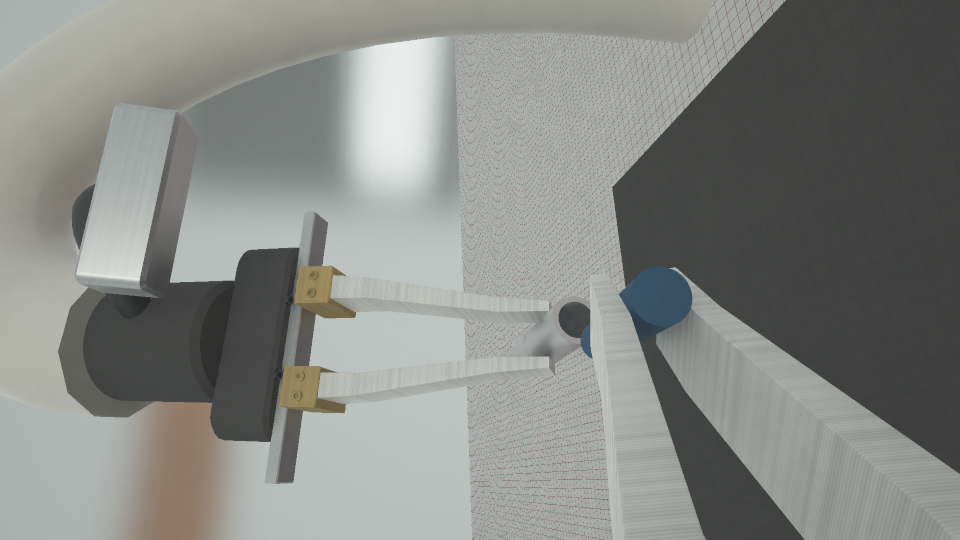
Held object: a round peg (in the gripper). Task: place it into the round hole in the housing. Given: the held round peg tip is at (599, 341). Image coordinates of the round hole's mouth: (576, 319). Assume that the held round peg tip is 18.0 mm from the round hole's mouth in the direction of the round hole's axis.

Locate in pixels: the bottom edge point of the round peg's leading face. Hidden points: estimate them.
(600, 360)
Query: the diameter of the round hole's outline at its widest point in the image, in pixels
38
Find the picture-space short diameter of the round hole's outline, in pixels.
34
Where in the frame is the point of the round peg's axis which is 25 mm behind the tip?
(614, 330)
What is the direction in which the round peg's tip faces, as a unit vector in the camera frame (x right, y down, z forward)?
[0.03, 0.25, 0.97]
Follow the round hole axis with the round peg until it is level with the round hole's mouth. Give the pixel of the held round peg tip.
(580, 353)
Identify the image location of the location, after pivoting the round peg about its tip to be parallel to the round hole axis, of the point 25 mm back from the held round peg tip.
(633, 320)
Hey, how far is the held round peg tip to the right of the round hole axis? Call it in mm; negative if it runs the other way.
+0.6
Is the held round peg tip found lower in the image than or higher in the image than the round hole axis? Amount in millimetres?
12.7 mm lower
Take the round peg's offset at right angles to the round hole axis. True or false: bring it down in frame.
False
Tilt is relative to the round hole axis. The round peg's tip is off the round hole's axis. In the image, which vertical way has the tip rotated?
Up
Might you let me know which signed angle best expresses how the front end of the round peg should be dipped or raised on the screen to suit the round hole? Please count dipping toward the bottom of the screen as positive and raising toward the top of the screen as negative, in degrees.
+7°
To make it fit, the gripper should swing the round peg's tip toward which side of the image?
Left
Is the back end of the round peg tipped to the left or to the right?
left
